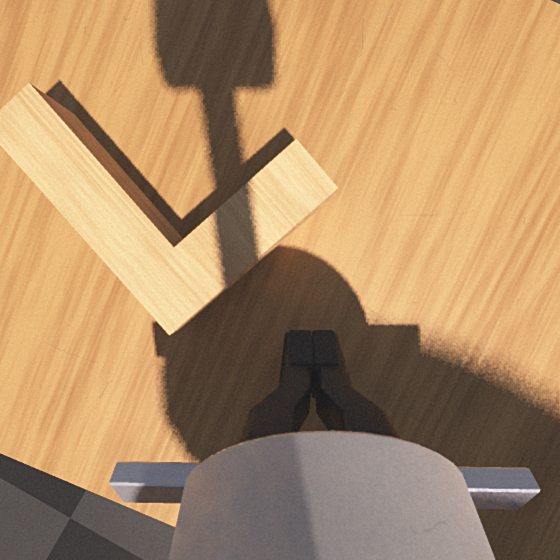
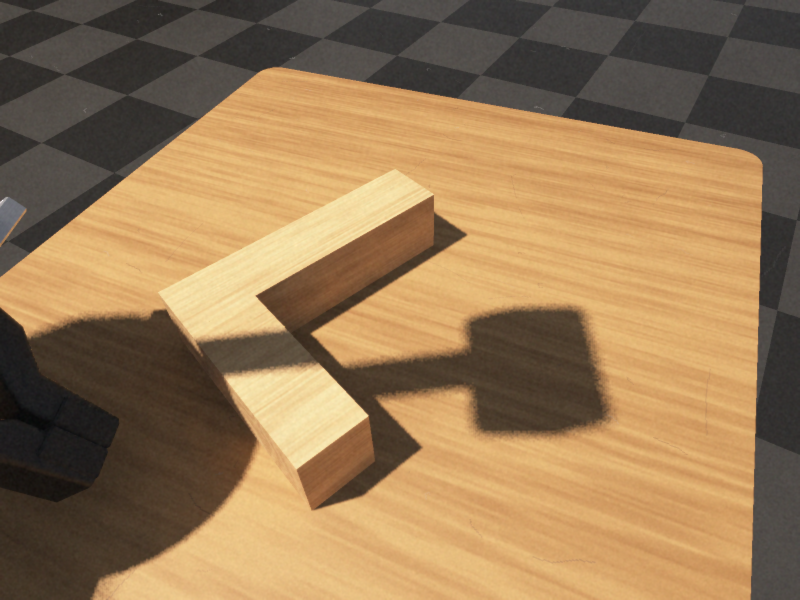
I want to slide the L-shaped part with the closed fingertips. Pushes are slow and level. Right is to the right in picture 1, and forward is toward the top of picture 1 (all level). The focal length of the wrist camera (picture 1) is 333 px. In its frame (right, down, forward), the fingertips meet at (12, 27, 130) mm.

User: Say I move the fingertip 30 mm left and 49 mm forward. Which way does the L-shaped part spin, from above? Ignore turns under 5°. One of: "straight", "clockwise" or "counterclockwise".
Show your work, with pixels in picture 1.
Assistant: The push goes from (310, 348) to (233, 221).
In picture 1, it goes mostly up.
The center of mass is at (169, 218).
The push's line passes right of the center of mass.
Pushing up, right of the center of mass, turns it counterclockwise.
Answer: counterclockwise

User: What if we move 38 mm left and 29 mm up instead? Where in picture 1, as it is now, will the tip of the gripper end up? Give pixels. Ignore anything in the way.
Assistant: (192, 372)

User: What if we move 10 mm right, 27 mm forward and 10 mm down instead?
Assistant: (333, 278)

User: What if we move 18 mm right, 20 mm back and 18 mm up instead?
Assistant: (366, 419)
